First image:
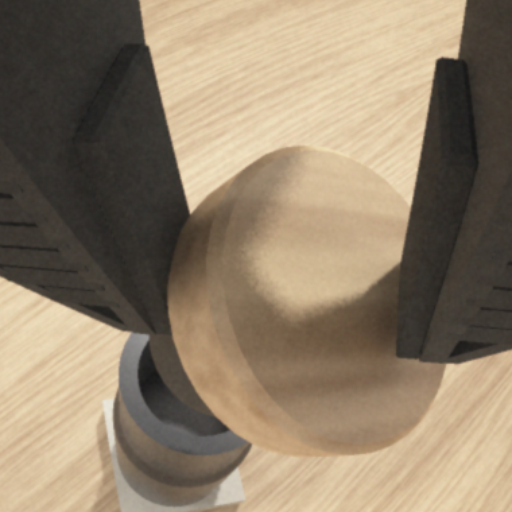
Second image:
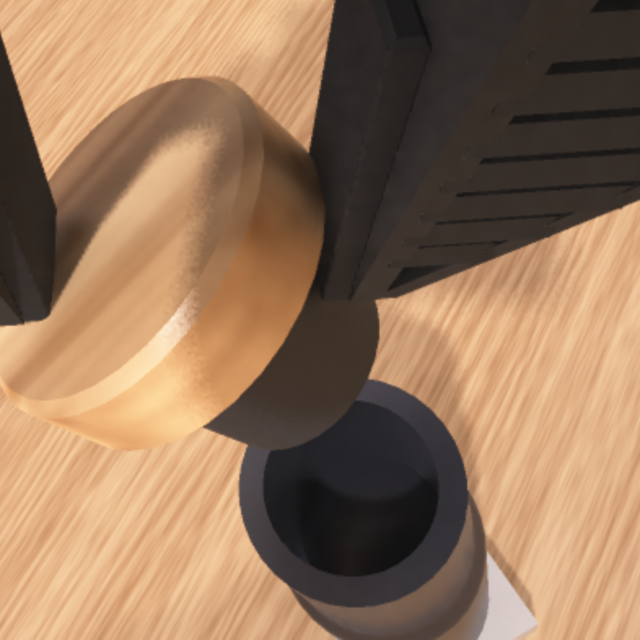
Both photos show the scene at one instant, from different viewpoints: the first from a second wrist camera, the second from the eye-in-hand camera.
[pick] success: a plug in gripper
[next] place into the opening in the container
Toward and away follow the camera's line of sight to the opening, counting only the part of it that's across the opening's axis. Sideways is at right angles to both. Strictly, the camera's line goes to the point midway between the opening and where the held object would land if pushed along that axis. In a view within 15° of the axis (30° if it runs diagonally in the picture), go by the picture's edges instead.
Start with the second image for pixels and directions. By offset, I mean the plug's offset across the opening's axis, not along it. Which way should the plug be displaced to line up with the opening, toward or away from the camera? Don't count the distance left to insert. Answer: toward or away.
toward
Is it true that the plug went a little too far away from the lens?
Yes
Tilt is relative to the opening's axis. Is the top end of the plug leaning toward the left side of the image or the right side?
Left side
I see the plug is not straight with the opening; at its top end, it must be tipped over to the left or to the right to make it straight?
It must be tipped to the right.
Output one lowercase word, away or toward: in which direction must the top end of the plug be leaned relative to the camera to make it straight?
toward
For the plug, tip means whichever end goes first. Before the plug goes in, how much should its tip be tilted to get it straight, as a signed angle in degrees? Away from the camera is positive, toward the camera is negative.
+12°
